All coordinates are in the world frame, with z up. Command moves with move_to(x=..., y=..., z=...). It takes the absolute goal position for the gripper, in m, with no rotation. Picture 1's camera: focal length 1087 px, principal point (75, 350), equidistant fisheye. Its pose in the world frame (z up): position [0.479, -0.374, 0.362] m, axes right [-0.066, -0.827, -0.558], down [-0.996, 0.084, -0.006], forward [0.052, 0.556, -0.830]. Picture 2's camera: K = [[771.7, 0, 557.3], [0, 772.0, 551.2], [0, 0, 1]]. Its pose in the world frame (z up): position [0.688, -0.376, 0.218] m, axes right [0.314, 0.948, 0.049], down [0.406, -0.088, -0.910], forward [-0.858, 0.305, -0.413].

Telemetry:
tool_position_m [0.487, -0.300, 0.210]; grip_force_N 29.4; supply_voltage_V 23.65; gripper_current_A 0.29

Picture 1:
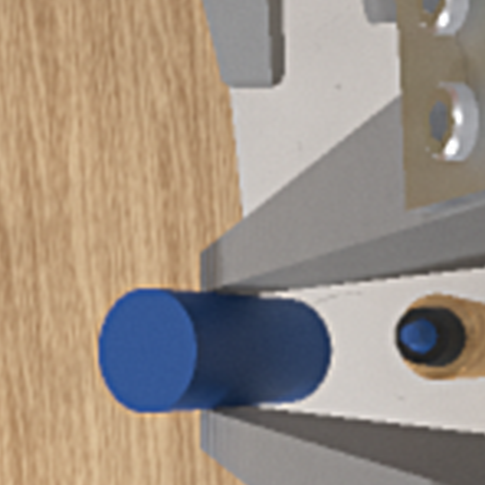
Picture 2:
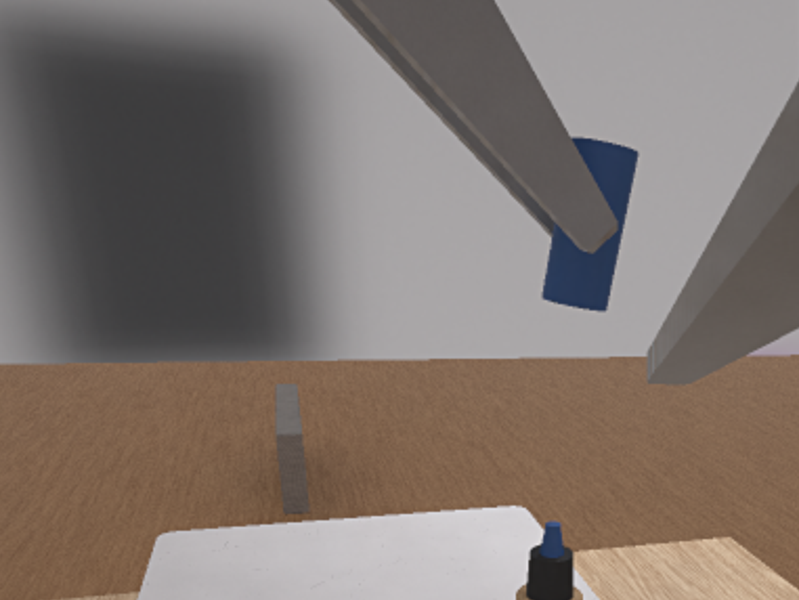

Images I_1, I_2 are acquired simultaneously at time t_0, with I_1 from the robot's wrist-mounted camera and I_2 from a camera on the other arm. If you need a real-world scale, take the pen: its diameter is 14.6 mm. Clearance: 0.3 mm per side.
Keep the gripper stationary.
move_to(x=0.487, y=-0.300, z=0.210)
